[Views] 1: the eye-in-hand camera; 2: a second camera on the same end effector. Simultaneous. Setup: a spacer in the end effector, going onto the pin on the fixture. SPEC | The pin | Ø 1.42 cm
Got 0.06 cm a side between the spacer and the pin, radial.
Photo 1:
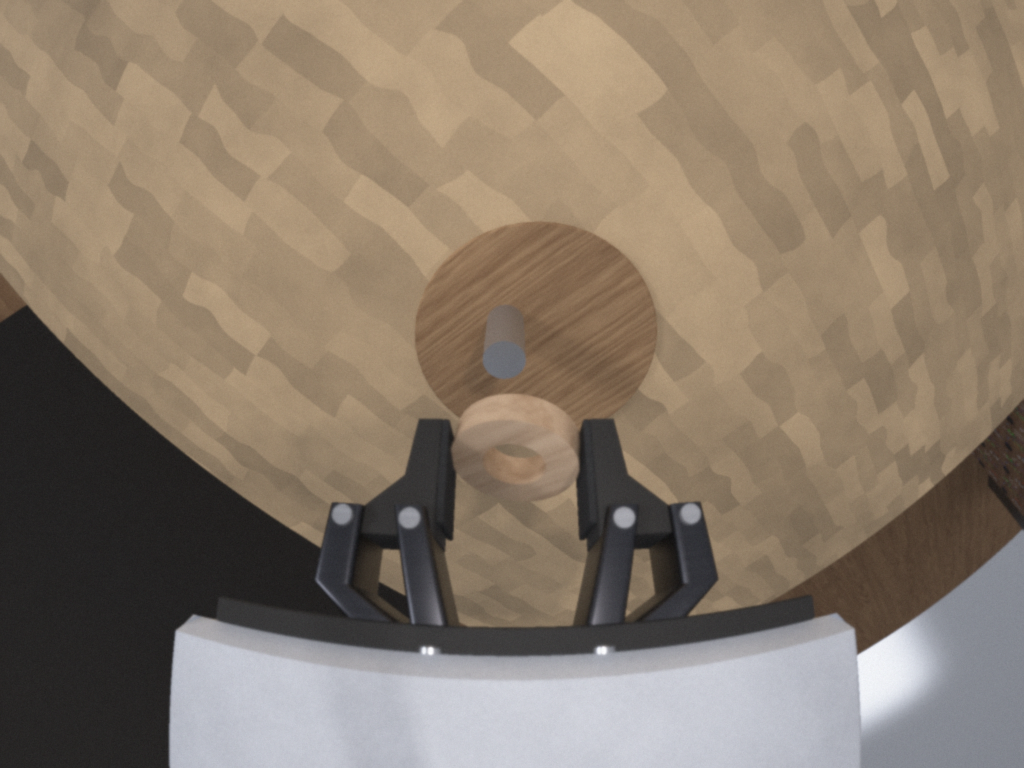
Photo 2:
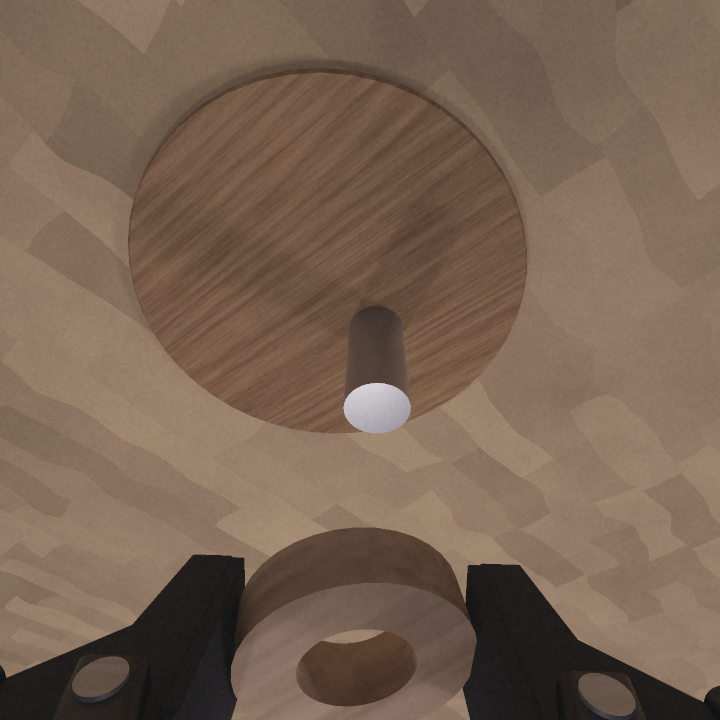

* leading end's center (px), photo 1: (518, 438)
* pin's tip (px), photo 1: (504, 360)
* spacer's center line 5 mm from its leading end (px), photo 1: (515, 453)
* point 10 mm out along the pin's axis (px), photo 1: (503, 375)
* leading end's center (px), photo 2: (350, 608)
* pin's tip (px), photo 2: (377, 409)
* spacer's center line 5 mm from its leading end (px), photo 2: (354, 641)
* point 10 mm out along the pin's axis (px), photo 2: (377, 443)
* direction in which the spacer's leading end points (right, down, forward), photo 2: [-0.11, -0.43, 0.90]
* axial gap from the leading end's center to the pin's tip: 42 mm
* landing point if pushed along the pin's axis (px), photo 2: (357, 410)
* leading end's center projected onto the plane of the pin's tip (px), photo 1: (516, 359)

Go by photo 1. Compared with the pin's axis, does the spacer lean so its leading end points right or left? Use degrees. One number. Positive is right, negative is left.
7

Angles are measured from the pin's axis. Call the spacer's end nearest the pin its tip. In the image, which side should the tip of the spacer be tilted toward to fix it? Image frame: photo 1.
Left

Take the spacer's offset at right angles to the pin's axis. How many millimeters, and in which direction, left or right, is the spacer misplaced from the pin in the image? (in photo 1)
4 mm, right

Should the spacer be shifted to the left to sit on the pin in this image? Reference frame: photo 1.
Yes

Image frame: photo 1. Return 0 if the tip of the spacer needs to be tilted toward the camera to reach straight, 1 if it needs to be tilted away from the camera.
1

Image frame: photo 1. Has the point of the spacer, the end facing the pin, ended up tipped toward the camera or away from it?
Toward the camera

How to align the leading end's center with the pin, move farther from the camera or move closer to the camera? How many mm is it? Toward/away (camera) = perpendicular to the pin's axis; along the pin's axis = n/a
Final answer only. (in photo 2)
0 mm
